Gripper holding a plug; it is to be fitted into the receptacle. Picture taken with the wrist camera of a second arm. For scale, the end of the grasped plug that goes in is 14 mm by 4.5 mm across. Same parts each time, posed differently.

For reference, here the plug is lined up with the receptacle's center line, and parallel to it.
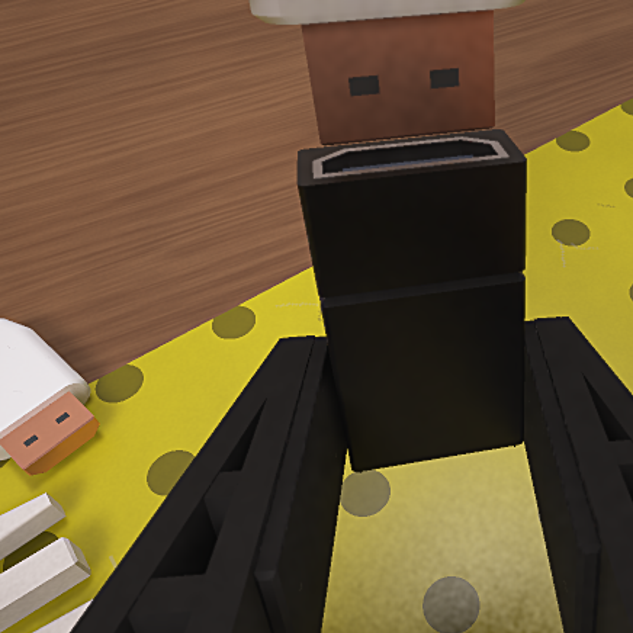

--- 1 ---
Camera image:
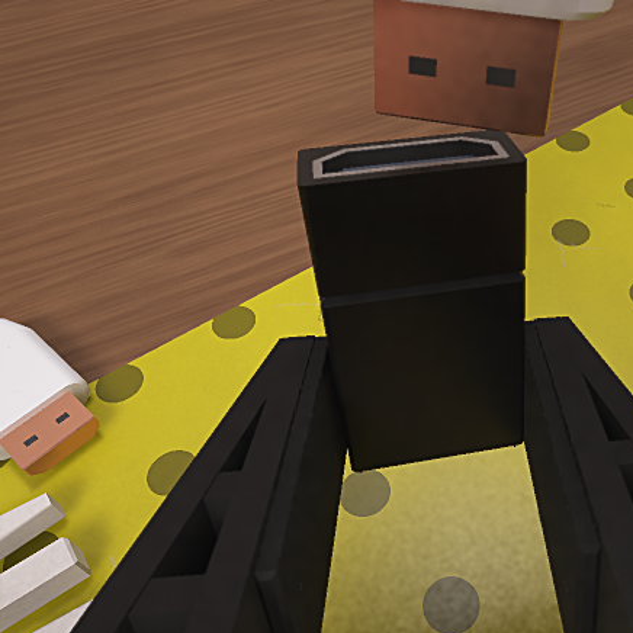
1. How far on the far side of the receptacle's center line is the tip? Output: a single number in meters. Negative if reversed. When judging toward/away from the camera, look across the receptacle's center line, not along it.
0.0008
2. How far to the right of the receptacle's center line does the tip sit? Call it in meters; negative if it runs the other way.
0.0049
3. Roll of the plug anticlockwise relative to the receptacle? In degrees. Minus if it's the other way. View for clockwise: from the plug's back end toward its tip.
-24.0
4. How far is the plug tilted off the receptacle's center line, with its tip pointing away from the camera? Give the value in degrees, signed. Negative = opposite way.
3.8
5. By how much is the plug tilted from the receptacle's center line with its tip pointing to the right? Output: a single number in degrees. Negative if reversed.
-5.8
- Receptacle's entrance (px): (408, 155)
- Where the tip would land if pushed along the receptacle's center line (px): (465, 148)
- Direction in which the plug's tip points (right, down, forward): [-0.06, 0.78, 0.62]

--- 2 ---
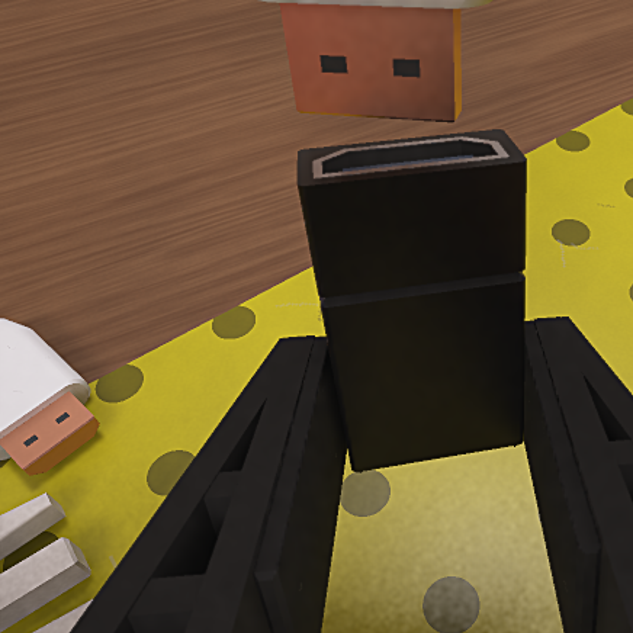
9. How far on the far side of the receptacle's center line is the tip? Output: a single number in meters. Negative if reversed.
0.0047
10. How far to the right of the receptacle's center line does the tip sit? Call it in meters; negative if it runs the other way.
-0.0018
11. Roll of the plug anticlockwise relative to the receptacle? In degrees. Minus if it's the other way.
-23.0
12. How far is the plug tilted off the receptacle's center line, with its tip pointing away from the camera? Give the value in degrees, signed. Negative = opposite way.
3.2
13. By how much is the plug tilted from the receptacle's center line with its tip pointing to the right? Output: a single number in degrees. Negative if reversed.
-1.4
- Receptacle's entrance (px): (408, 155)
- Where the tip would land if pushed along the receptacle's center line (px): (385, 139)
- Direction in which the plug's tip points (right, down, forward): [0.01, 0.79, 0.61]

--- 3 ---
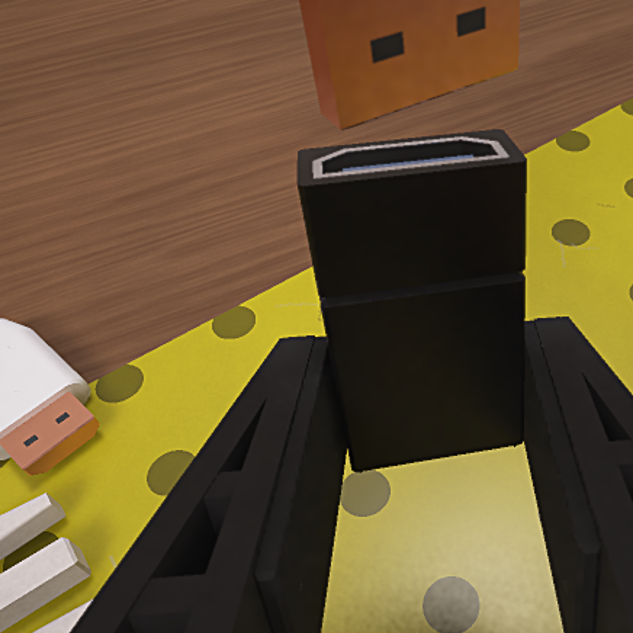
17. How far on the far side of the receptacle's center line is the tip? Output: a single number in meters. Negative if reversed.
-0.0082
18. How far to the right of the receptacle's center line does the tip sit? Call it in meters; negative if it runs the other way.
0.0011
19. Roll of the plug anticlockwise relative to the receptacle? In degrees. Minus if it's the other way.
23.4
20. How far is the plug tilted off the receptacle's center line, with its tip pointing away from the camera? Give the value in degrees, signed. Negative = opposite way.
11.0
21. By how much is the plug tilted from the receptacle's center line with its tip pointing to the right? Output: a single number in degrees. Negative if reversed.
0.5
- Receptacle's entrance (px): (408, 155)
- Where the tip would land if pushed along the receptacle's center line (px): (424, 191)
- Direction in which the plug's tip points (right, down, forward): [0.03, 0.70, 0.72]

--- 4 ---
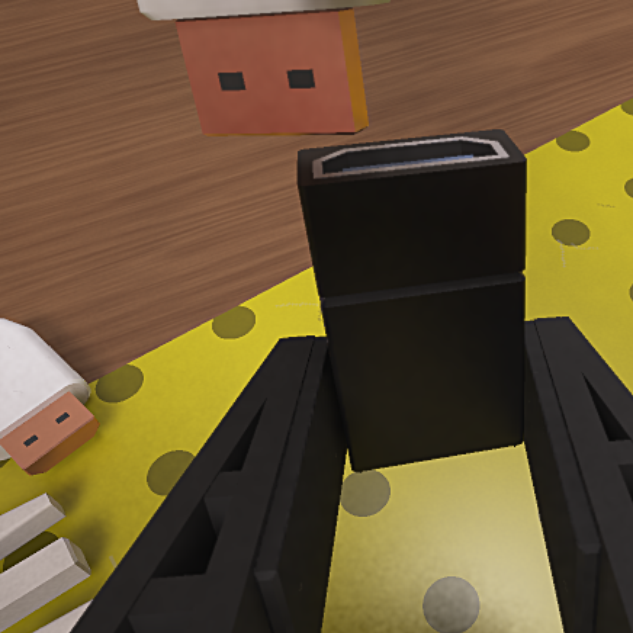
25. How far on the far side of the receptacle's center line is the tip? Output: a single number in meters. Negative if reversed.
0.0029
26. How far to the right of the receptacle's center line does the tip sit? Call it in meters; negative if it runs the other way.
-0.0095
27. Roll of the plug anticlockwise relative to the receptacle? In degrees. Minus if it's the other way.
-27.0
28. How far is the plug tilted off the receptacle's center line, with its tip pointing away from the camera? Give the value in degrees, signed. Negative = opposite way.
-6.0
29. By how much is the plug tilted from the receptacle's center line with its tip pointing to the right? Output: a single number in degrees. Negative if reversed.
0.5
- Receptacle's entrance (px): (408, 155)
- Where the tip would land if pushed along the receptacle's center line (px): (295, 155)
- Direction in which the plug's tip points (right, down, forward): [0.07, 0.87, 0.48]

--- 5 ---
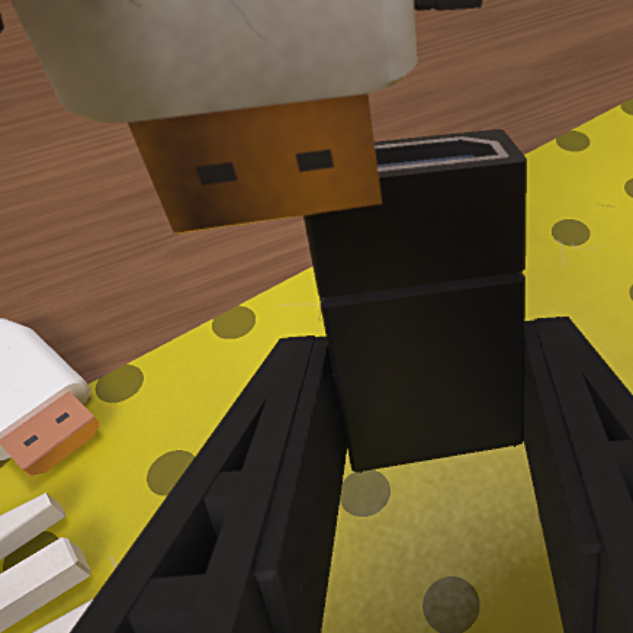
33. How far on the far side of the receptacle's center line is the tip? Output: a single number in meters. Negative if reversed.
-0.0092
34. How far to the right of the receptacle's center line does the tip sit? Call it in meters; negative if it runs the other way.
-0.0102
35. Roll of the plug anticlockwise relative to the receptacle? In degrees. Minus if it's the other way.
1.0
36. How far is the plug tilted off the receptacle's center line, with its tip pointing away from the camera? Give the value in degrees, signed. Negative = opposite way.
13.4
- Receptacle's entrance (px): (408, 155)
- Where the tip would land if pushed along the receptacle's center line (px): (281, 211)
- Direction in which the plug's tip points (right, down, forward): [0.01, 0.67, 0.75]

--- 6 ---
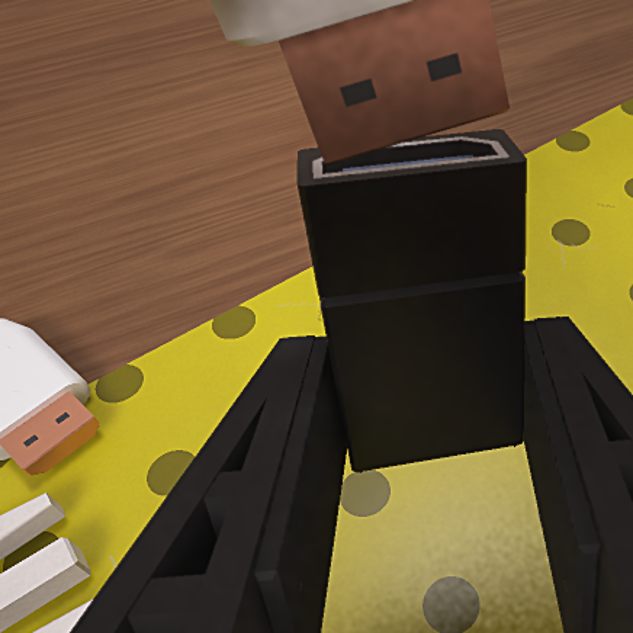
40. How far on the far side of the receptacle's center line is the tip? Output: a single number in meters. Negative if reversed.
-0.0050
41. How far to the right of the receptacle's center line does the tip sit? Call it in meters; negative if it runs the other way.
0.0007
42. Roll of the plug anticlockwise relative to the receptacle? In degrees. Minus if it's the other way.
-1.6
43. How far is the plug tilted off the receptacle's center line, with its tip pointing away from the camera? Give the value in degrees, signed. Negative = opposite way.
1.2
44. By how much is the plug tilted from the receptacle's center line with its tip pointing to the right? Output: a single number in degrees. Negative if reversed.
11.1
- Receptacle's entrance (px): (408, 155)
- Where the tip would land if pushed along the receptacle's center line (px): (418, 175)
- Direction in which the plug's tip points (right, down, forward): [0.23, 0.78, 0.59]
